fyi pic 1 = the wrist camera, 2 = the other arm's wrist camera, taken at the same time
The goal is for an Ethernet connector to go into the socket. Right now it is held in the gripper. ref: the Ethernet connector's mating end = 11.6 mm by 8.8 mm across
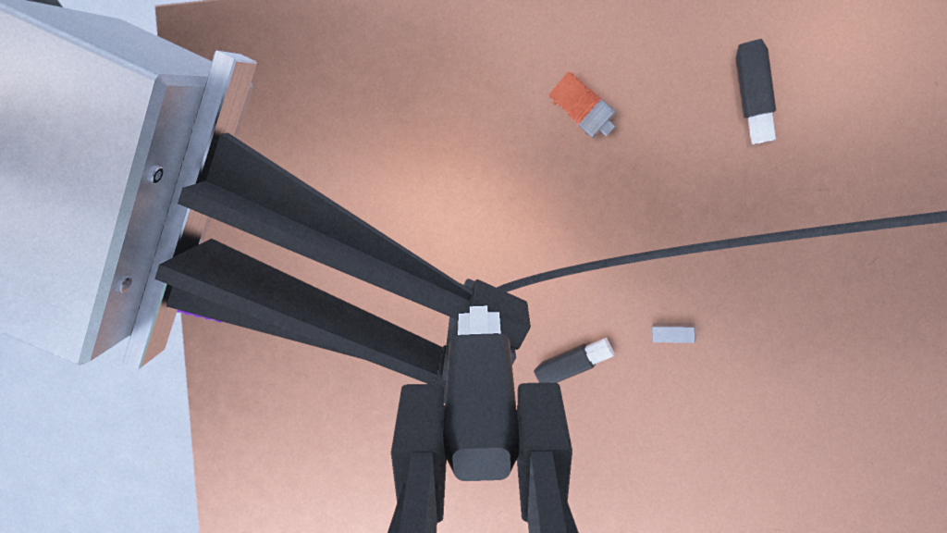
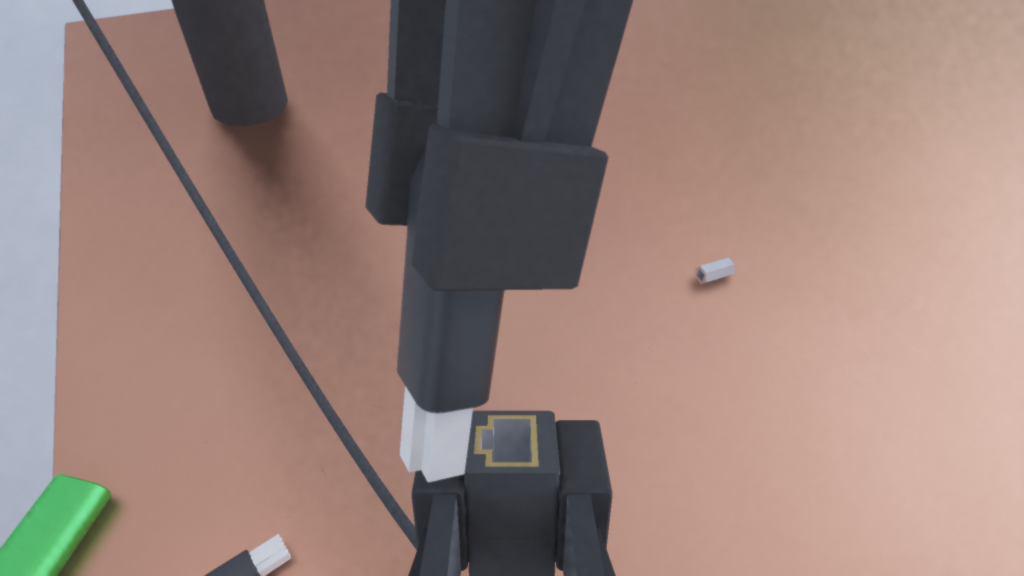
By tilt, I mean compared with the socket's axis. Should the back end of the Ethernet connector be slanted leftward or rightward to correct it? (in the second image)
It should be slanted leftward.
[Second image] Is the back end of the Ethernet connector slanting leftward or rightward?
It slants rightward.
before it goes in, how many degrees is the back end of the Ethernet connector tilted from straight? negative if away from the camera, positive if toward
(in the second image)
-3°
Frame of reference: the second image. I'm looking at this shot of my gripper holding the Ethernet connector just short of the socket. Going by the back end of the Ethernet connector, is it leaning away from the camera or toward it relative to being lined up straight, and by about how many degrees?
Away from the camera, 3°
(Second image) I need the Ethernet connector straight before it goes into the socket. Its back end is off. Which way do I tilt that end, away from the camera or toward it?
Toward the camera.
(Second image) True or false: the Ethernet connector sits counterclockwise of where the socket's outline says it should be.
True.
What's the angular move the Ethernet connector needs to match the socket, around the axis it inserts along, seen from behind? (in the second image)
27 degrees clockwise
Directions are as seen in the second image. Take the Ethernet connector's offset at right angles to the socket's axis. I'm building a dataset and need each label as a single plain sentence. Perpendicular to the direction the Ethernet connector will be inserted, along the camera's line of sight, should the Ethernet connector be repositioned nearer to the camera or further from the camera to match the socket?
It should be repositioned further from the camera.
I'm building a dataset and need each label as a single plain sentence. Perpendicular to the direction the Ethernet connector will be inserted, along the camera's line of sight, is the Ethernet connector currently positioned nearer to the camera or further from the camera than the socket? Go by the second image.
It is positioned nearer to the camera.
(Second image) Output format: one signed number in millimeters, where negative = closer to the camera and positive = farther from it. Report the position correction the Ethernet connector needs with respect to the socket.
5.2
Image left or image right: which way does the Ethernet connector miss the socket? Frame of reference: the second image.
Image left
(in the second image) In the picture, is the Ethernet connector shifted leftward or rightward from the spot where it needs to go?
It's shifted leftward.
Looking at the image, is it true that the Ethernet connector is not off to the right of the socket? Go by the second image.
Yes
